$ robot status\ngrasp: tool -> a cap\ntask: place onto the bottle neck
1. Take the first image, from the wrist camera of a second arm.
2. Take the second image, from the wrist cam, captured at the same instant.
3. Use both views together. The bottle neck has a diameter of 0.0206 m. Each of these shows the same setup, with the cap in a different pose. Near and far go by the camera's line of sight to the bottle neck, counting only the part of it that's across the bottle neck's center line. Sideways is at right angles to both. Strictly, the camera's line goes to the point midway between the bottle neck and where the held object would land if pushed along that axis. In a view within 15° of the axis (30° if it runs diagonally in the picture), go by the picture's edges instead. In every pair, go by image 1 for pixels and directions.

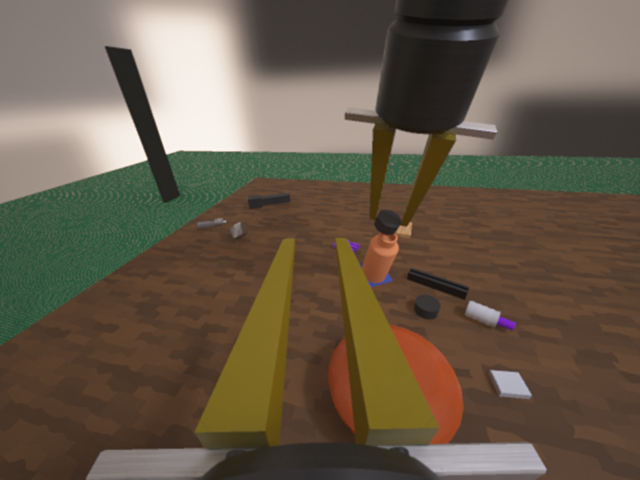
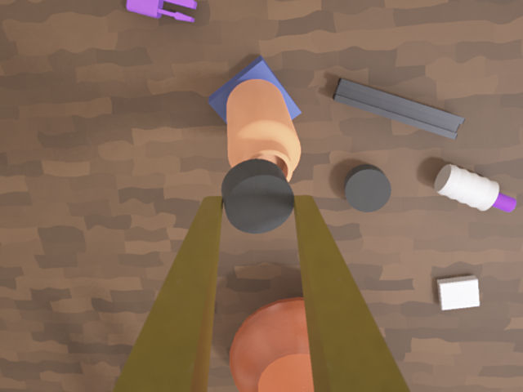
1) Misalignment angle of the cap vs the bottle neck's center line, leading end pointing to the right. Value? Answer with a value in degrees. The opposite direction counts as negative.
-7

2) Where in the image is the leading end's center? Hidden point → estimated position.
x=385, y=226

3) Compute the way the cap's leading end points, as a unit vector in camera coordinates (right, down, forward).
[-0.18, 0.62, 0.76]

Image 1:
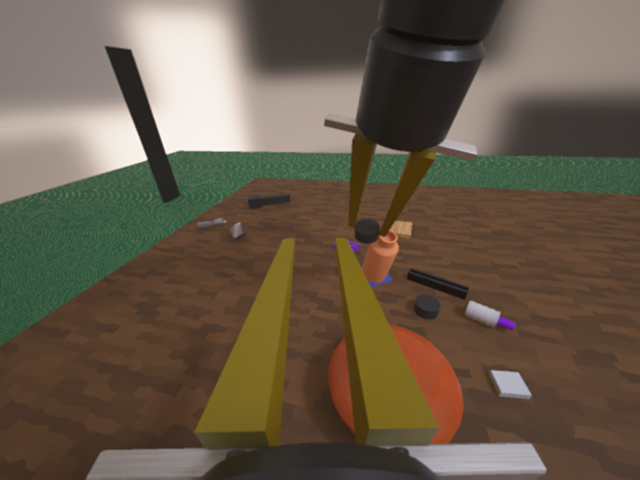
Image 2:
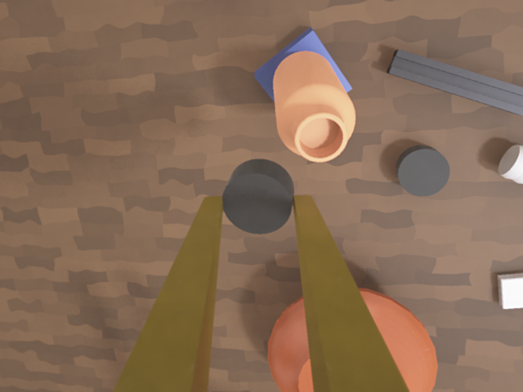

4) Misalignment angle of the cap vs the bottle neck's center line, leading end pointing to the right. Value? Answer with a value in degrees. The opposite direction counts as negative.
8

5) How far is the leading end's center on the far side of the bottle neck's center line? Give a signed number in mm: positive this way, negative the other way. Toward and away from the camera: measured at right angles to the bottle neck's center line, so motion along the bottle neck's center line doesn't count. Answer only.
-18.4

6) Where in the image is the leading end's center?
x=366, y=235

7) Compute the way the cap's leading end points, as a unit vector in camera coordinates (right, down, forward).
[0.06, 0.72, 0.69]

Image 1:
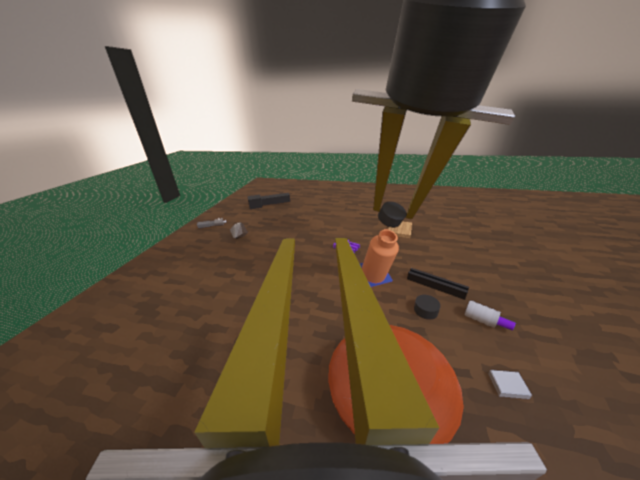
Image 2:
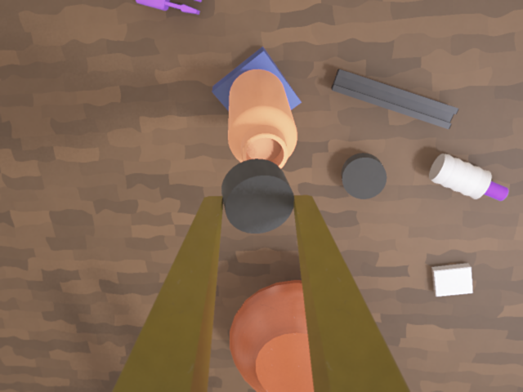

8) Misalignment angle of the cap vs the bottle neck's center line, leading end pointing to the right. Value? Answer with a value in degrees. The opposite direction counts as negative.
-8

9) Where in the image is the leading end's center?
x=389, y=218

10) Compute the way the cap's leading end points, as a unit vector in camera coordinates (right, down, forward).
[-0.19, 0.61, 0.77]

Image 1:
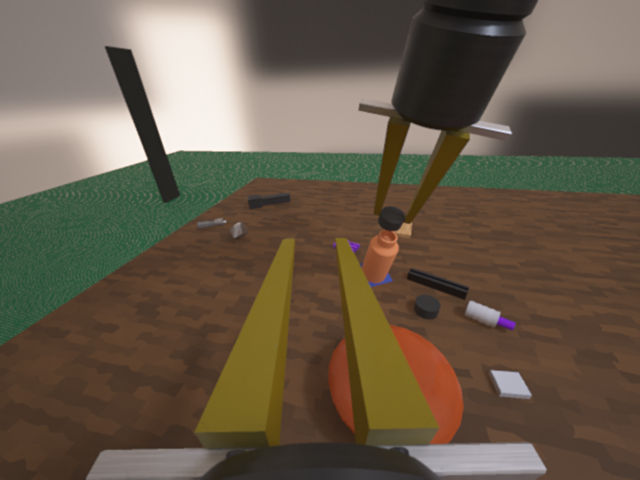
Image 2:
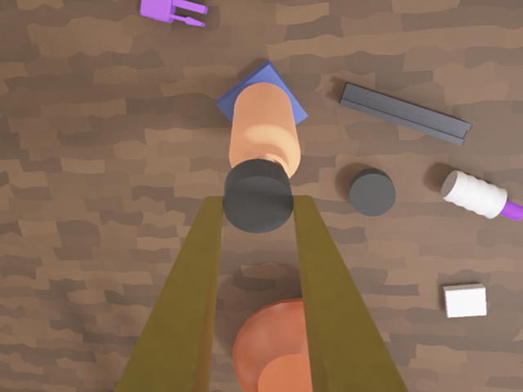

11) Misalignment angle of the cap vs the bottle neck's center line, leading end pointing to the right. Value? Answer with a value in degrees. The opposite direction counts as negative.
-2

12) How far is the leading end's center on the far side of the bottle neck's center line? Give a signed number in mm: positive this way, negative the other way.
3.5

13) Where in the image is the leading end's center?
x=389, y=222

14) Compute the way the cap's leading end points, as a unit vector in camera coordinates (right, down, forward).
[-0.08, 0.64, 0.76]

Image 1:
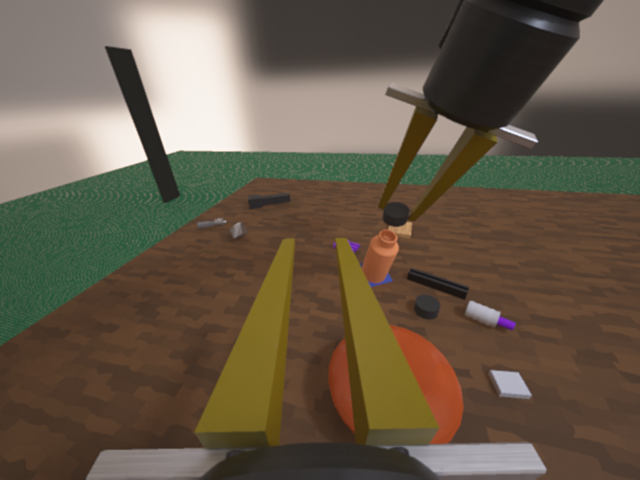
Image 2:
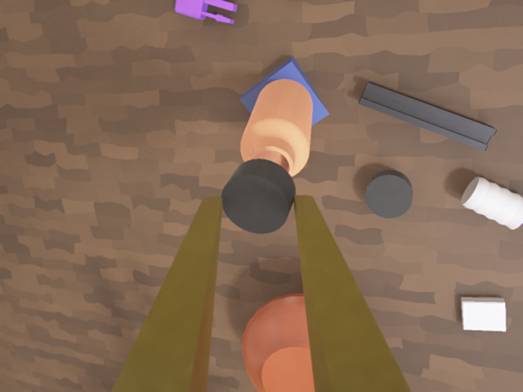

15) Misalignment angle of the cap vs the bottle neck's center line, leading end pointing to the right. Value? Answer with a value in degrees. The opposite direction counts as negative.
8

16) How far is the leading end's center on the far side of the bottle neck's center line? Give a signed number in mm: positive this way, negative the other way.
3.8

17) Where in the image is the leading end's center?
x=394, y=218

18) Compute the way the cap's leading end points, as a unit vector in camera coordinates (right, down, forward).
[0.08, 0.70, 0.71]

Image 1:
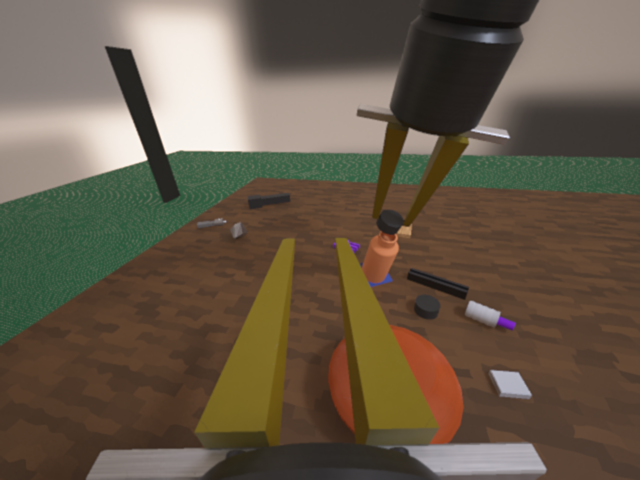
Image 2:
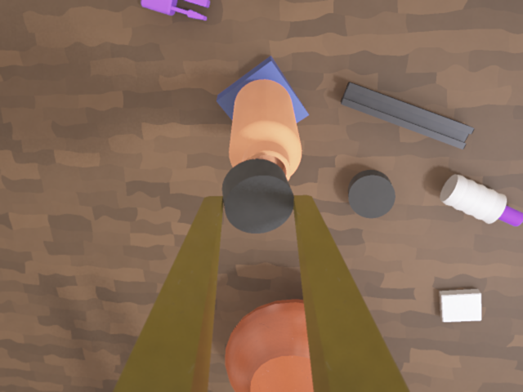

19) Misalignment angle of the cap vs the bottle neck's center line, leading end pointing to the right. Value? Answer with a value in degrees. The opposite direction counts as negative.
-8

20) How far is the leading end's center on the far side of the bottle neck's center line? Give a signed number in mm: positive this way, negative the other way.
0.5

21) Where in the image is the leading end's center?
x=387, y=225

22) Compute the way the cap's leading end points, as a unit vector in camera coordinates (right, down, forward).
[-0.20, 0.61, 0.76]
